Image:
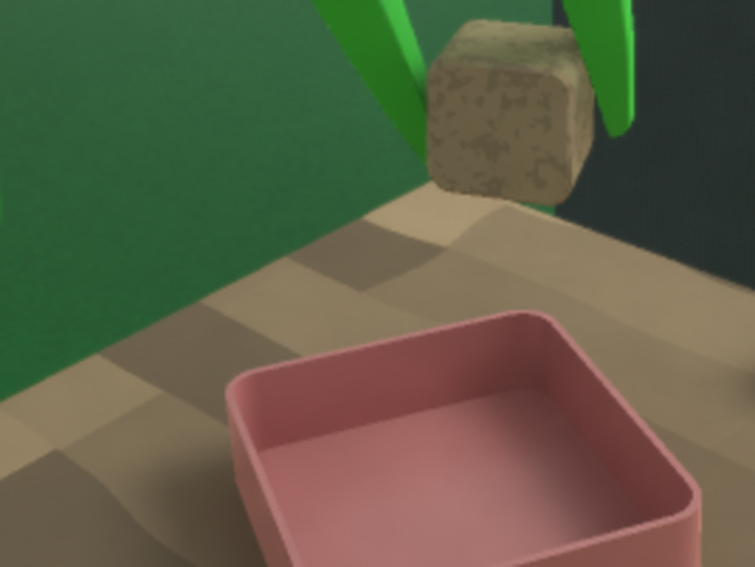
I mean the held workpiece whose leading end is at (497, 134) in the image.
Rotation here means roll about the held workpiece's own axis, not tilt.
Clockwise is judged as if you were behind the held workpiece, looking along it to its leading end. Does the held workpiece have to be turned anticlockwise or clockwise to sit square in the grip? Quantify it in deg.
Clockwise, 20 degrees
